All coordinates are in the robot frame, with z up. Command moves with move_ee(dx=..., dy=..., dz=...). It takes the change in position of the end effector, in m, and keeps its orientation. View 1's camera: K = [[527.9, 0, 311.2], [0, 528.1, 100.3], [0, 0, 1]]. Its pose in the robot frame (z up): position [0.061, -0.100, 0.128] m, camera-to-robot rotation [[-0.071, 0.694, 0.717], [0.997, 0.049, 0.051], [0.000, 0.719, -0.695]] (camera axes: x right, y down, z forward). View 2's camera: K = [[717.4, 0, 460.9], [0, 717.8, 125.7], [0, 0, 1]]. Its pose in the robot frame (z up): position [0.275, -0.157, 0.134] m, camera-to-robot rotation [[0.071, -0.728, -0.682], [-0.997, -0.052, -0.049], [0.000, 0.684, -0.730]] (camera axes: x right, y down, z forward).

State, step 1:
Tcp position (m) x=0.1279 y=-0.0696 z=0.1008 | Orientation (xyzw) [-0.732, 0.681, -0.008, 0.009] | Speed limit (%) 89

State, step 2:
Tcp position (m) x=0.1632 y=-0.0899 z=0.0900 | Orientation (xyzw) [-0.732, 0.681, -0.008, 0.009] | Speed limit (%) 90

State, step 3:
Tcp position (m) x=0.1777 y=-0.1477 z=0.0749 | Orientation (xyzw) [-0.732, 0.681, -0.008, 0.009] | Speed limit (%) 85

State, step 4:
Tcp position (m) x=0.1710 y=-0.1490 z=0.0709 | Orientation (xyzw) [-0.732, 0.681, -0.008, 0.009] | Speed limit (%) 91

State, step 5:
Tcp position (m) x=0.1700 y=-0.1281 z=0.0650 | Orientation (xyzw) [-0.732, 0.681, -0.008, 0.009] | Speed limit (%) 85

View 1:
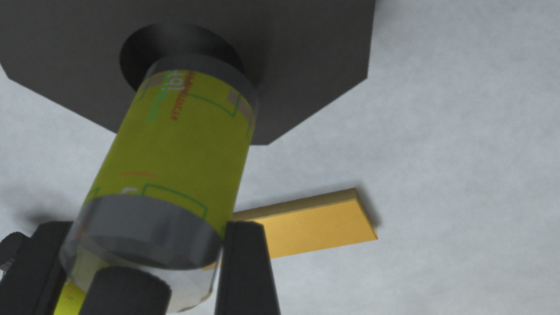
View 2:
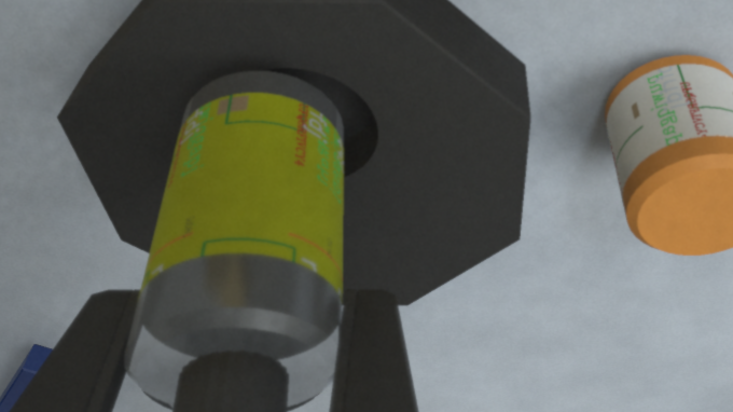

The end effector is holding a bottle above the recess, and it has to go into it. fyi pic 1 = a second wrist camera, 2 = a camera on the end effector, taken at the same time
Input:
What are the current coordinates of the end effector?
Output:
x=0.1700 y=-0.1281 z=0.0650
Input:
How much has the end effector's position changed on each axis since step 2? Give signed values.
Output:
x=0.0068 y=-0.0382 z=-0.0250
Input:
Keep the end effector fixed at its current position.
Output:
move_ee(dx=0.0000, dy=0.0000, dz=0.0000)
